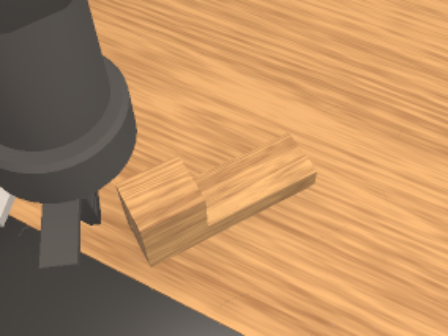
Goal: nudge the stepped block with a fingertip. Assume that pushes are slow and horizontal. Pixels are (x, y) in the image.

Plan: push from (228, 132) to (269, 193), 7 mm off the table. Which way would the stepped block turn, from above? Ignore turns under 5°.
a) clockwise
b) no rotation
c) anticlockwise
a
